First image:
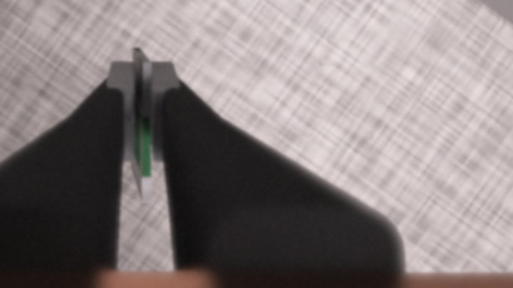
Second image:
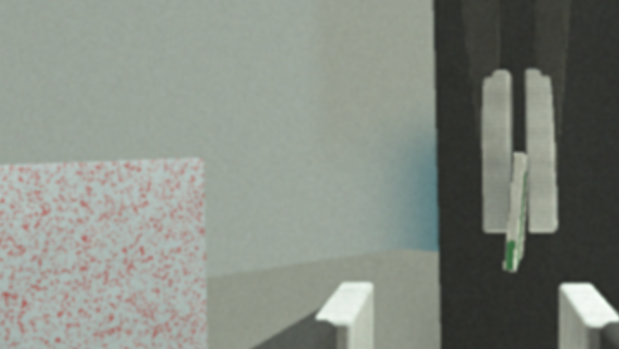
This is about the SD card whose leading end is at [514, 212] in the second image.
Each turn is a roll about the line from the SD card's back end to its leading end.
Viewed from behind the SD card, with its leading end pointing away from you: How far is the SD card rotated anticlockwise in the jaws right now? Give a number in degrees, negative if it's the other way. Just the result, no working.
6
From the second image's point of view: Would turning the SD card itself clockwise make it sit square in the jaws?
No
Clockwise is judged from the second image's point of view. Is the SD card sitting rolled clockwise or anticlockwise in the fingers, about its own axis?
Clockwise
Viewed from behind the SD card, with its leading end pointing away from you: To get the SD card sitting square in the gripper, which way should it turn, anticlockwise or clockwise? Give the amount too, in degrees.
6 deg clockwise
